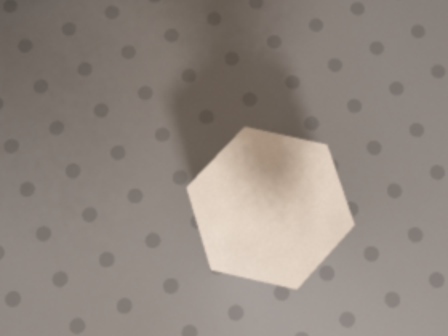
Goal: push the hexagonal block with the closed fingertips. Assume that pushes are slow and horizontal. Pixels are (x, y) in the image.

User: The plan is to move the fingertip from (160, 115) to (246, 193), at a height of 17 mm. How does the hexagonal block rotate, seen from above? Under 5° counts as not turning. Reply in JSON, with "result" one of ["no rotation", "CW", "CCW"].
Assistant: {"result": "no rotation"}
